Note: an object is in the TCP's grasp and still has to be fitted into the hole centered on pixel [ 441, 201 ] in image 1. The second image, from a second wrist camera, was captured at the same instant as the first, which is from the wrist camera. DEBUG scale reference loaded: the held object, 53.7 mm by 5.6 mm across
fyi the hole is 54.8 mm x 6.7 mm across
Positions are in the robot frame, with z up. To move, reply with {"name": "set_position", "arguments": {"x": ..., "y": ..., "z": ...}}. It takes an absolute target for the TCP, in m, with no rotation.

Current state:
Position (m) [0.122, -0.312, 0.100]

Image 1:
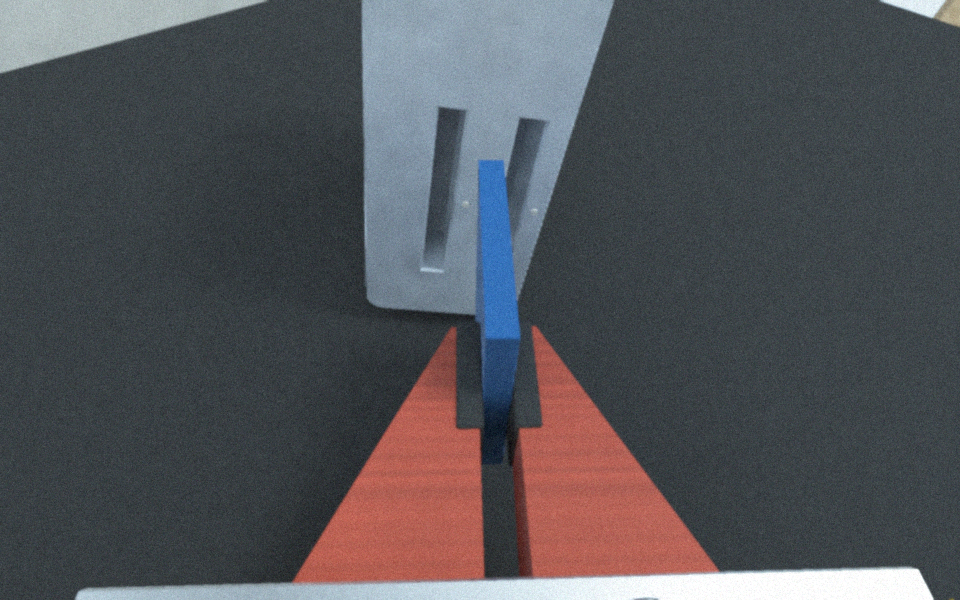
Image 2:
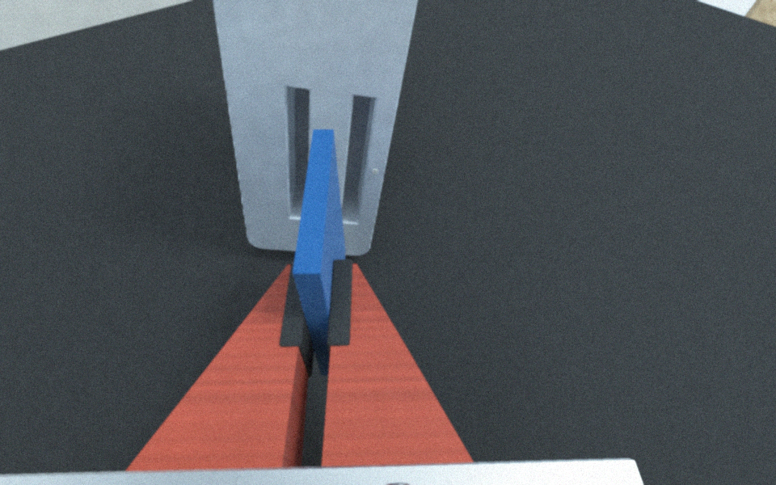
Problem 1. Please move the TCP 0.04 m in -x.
{"name": "set_position", "arguments": {"x": 0.082, "y": -0.312, "z": 0.100}}
